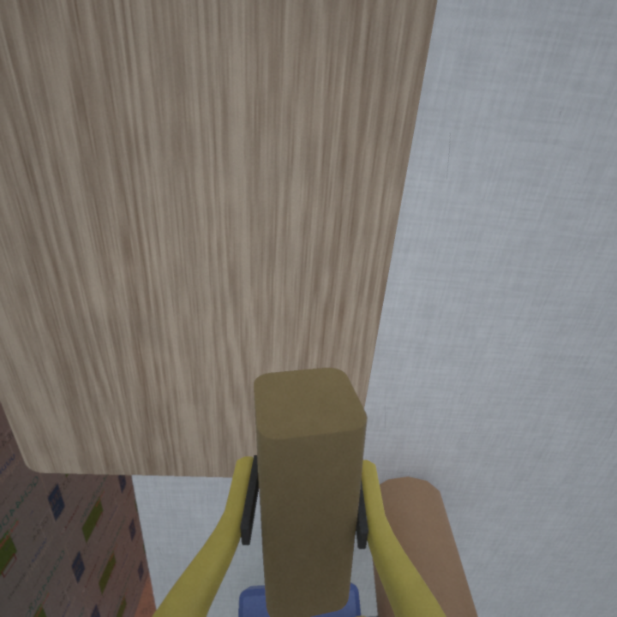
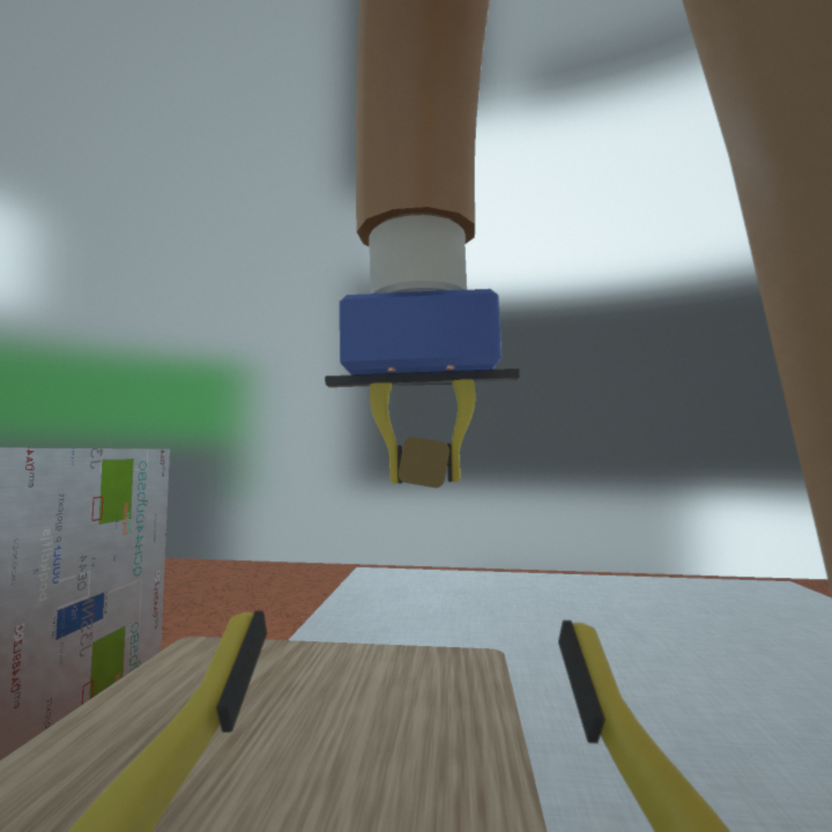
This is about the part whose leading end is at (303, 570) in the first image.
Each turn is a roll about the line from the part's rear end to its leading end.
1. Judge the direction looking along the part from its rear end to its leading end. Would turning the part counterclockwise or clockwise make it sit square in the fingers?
Clockwise
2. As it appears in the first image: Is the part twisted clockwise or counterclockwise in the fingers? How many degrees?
Counterclockwise, 12°
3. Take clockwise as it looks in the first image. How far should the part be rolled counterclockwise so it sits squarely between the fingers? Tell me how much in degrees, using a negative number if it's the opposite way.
-12
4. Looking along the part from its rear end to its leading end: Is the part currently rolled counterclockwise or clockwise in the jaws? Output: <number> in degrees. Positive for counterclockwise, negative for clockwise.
12
